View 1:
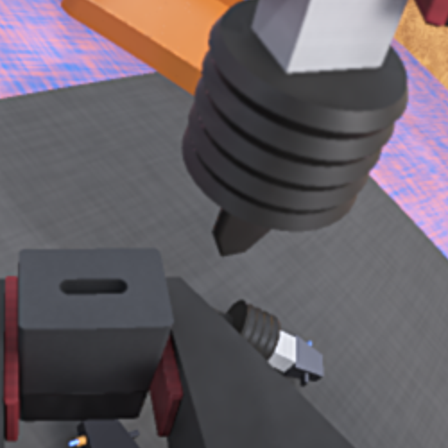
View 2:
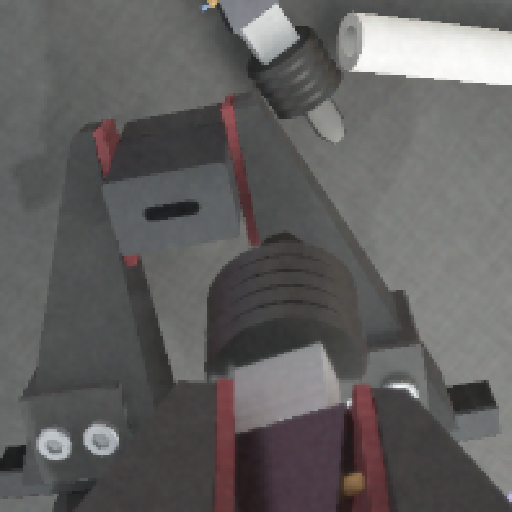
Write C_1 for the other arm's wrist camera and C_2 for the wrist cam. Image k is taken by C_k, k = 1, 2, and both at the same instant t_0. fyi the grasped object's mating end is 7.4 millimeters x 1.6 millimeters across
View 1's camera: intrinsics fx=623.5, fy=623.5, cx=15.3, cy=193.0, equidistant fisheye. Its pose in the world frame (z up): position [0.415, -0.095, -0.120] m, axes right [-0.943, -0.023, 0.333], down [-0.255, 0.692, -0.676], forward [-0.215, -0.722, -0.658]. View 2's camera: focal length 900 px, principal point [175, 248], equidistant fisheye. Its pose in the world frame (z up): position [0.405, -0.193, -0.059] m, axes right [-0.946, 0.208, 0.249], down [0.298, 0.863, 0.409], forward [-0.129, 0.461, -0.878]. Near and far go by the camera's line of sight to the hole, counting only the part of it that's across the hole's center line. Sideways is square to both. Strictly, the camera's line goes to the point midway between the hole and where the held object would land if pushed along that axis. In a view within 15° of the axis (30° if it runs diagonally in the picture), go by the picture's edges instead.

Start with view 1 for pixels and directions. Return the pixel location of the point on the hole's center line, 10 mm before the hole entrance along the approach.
[102, 228]
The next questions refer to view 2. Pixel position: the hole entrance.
[171, 210]
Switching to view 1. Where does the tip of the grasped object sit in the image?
[232, 252]
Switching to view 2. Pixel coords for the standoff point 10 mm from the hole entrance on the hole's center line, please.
[165, 245]
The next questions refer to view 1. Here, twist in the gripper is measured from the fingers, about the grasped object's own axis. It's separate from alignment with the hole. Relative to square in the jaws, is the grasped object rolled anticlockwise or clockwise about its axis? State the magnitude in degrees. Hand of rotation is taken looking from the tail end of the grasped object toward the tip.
anticlockwise, 26°
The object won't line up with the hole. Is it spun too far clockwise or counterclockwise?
It's spun 11° too far counterclockwise.
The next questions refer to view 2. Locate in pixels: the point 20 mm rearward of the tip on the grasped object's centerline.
[284, 333]
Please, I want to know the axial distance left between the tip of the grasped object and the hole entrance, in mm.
8 mm
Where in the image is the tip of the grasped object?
[277, 236]
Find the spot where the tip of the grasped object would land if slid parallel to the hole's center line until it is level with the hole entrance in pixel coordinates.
[275, 207]
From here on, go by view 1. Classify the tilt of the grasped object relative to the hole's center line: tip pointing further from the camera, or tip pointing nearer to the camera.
further
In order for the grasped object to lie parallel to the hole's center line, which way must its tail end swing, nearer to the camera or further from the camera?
further
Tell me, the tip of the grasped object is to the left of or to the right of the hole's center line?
right
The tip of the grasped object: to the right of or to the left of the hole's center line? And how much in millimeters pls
right, 14 mm
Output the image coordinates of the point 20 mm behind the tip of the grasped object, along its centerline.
[292, 113]
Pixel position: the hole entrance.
[93, 286]
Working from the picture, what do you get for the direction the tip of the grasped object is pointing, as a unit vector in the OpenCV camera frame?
[-0.01, 0.66, 0.75]
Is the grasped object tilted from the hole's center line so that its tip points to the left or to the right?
left
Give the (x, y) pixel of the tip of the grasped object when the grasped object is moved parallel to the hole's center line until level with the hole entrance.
[214, 299]
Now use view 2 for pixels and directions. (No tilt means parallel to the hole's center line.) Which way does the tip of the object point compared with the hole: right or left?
Left
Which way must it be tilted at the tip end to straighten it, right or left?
right
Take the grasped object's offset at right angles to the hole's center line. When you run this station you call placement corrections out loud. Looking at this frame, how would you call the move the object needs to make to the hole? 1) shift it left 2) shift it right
1
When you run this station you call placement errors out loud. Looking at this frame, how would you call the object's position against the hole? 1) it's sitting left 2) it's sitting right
2
